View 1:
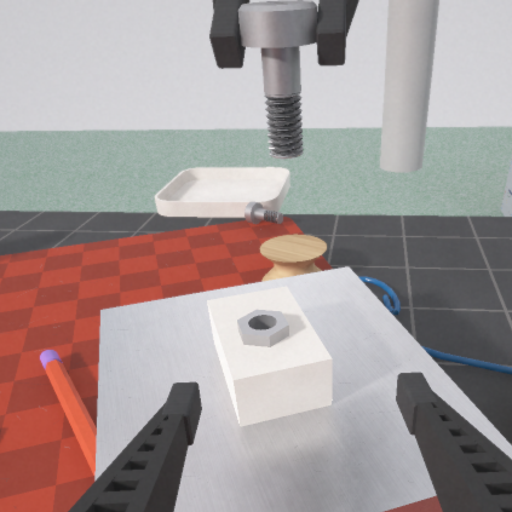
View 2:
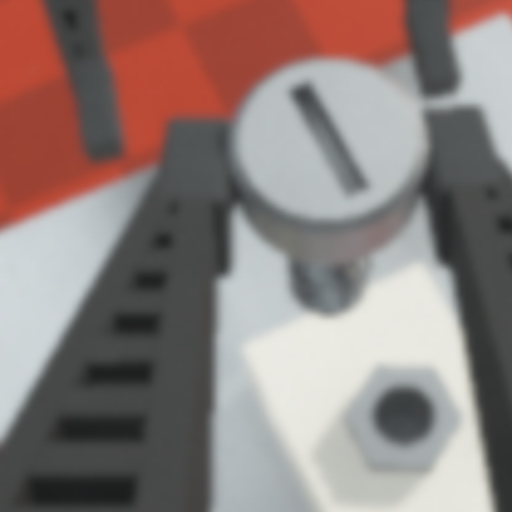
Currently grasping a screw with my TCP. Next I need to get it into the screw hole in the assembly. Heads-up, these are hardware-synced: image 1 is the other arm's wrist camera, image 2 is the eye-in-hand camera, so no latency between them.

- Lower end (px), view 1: [286, 153]
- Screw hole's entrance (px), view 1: [262, 322]
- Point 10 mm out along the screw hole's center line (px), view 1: [260, 297]
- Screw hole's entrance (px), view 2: [404, 415]
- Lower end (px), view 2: [328, 280]
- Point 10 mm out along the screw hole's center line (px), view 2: [407, 398]
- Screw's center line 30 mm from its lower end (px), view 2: [327, 158]
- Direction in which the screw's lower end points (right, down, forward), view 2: [-0.01, 0.53, 0.85]
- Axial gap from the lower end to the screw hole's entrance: 57 mm
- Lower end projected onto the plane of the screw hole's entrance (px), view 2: [328, 407]
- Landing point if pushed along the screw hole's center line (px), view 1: [295, 326]

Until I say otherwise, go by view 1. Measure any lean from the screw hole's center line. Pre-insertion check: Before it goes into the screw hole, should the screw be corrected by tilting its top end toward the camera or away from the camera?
Its top end should be tilted 2° away from the camera.

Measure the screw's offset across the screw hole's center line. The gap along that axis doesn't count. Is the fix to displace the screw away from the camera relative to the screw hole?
Yes

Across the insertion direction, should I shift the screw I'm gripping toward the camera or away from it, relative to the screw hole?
I should shift it away from the camera.

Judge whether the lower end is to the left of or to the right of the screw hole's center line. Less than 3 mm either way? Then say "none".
Right

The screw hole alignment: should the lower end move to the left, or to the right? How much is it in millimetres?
Left, 11 mm
